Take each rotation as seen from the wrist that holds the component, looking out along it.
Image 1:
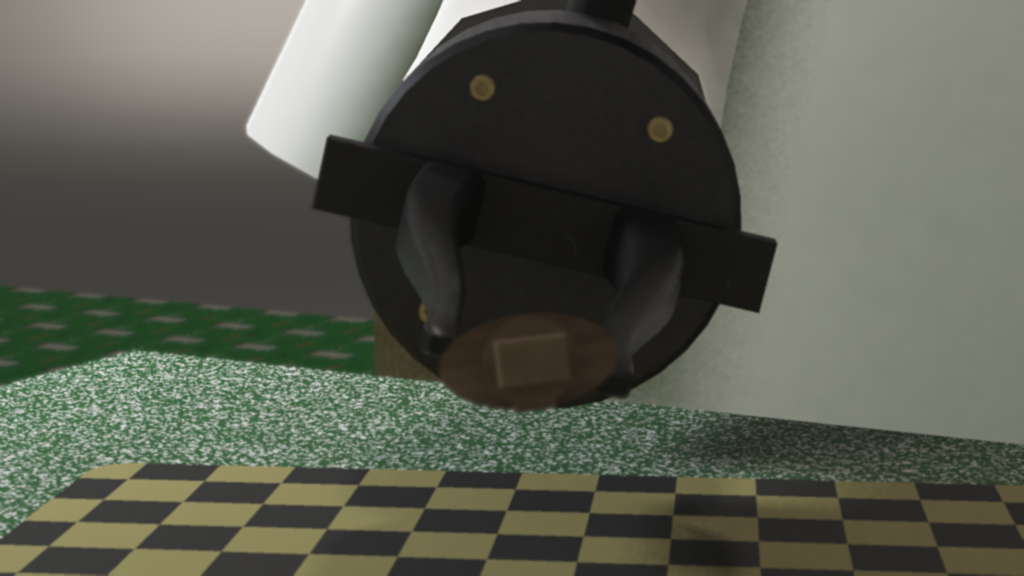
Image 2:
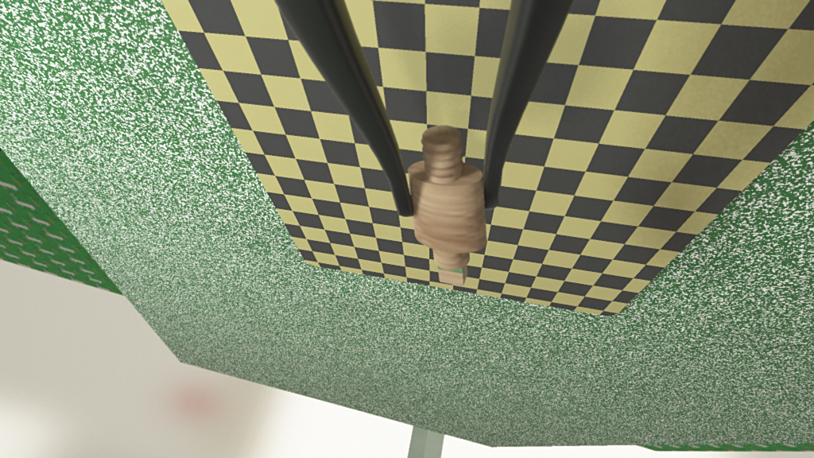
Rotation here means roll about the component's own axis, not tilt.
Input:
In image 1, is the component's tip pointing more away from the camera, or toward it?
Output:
toward

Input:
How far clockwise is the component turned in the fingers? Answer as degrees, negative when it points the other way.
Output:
+20
